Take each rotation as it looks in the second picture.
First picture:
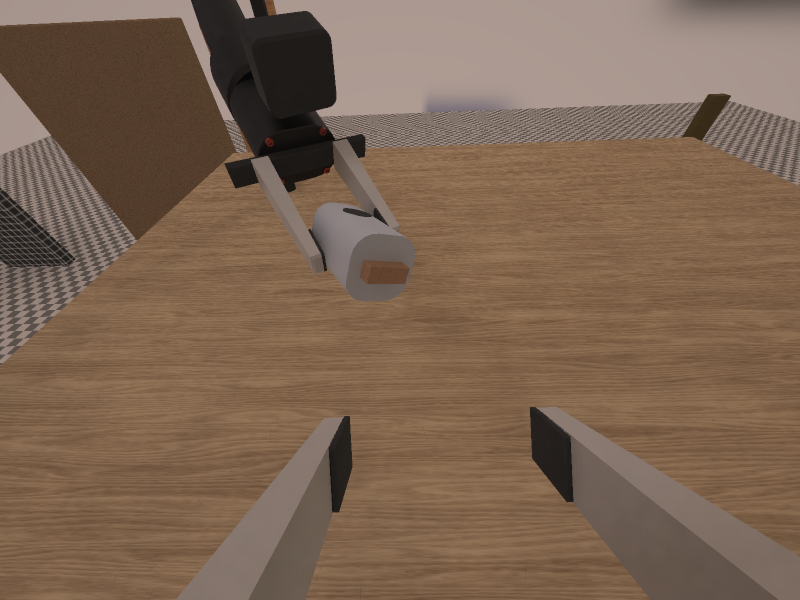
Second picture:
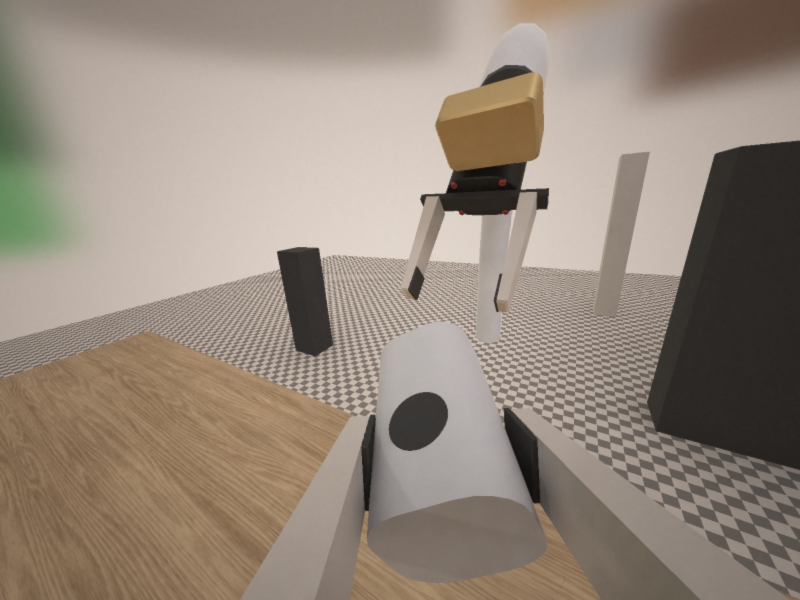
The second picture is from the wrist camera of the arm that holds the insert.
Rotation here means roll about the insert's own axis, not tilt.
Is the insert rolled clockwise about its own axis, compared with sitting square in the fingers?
No
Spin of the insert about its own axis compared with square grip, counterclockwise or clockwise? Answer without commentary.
Counterclockwise
